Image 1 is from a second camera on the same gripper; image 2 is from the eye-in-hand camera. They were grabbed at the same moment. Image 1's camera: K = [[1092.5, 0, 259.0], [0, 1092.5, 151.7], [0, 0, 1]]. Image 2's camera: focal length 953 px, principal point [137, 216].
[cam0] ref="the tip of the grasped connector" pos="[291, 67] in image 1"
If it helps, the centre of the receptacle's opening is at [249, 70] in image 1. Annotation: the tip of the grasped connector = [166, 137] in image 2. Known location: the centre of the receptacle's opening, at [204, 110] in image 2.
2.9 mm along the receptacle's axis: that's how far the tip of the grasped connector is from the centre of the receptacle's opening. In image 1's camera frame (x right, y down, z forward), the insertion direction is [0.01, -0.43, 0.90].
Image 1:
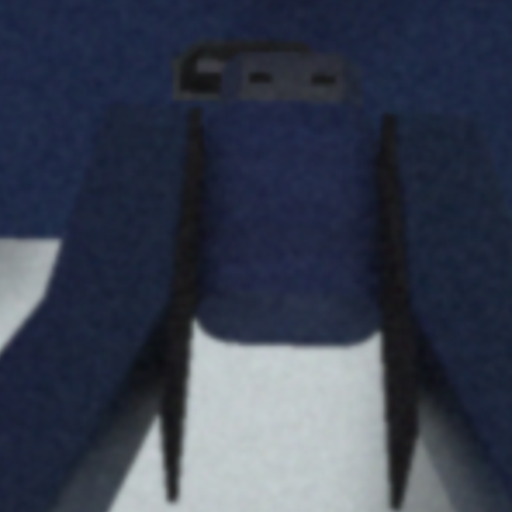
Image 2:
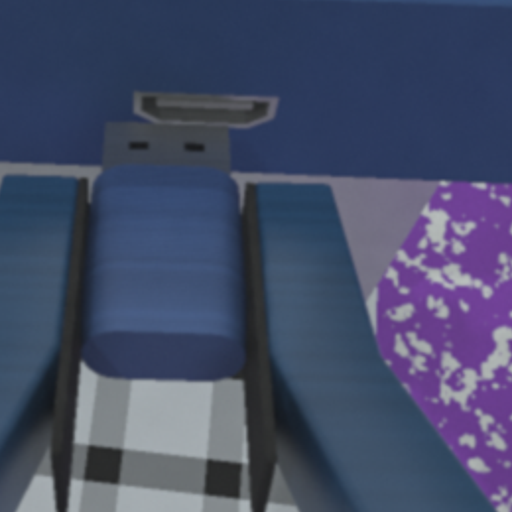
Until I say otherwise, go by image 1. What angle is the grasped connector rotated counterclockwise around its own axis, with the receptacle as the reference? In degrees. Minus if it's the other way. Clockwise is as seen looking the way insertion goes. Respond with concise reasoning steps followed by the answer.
Across its leading end, its midline runs from [223, 65] to [360, 69]
Matched to the receptacle, that would run from [223, 65] to [360, 69]
So it's rolled about 0°
Final answer: 0
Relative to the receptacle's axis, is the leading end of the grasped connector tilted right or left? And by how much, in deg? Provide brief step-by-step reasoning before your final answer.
Leading end at [291, 67]
30 mm back along its center line: [288, 305]
If it were straight, that would be at [299, 208]
The difference has a component of 9.9 px left
At about 12.54 px/mm, that's 9.9 / 12.54 = 0.8 mm
Its rear end leans asin(0.8 / 30) = 2° that way, so its leading end points right
Final answer: 2 degrees right
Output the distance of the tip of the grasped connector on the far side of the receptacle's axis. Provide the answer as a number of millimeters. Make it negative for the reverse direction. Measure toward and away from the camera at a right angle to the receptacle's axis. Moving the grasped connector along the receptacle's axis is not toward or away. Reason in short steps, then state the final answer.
Image 1: leading end at [291, 67], receptacle at [249, 70]
Image 2: leading end at [166, 137], receptacle at [204, 110]
Let g be the gap along the axis, d the offset away from image 1's camera, and s the offset to the right in image 1
s ≈ 4.3 mm
In image 1 it looks -0.5 mm out along the axis: 0.36 g + 0.93 d - 0.05 s = -0.5
In image 2 it looks 3.1 mm out along the axis: 0.85 g - 0.53 d - 0.01 s = 3.1
Solving: g = 2.8 mm, d = -1.4 mm
Final answer: -1.4
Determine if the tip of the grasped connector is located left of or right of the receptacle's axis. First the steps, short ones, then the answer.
Leading end at [291, 67], receptacle at [249, 70]
Gap along the axis ≈ 2.9 mm
Pushed straight in, it lands at [291, 57]
Its miss has a component of 41.2 px right
Scale that way ≈ 9.57 px/mm
Offset = 41.2 / 9.57 = 4.3 mm
Final answer: right
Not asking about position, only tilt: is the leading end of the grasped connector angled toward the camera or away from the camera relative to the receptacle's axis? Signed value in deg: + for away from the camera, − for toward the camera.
-19
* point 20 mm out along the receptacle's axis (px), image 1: [246, 153]
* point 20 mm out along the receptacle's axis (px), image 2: [200, 270]
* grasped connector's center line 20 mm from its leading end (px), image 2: [164, 265]
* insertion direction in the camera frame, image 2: [0.05, -0.90, 0.43]
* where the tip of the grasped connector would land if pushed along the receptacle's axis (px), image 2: [167, 115]
